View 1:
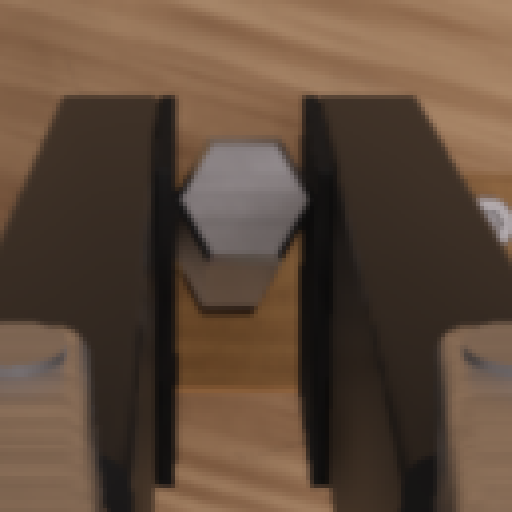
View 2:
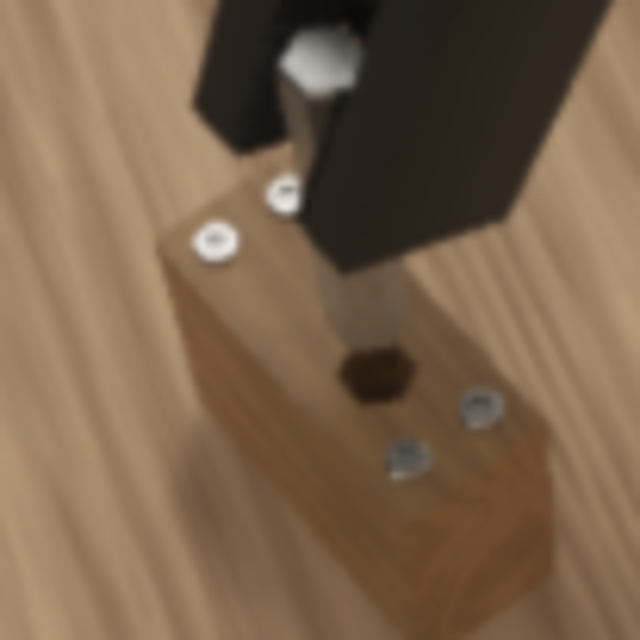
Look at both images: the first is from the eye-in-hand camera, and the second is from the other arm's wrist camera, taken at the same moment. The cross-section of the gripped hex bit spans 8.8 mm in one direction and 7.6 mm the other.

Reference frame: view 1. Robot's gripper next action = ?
It's lined up and straight, so push it straight in.
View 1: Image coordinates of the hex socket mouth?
(227, 271)
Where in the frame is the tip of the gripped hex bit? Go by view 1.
(230, 261)
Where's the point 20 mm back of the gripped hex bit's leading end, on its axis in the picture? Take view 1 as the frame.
(235, 239)
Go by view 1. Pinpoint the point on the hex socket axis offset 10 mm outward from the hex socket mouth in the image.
(228, 262)
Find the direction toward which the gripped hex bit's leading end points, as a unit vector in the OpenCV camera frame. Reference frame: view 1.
[0.00, 0.17, 0.99]
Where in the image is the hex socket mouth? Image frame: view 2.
(377, 371)
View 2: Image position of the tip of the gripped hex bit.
(368, 320)
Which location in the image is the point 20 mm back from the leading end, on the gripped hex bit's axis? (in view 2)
(350, 216)
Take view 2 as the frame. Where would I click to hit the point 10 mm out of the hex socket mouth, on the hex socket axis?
(369, 324)
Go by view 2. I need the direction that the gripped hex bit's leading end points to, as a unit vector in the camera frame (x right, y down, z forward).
[-0.03, 0.45, 0.89]
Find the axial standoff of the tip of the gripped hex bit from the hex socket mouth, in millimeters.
10.6 mm
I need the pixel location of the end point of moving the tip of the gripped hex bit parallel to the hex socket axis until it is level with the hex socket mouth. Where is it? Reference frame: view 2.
(376, 371)
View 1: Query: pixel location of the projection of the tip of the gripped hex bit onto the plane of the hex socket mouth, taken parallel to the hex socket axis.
(227, 271)
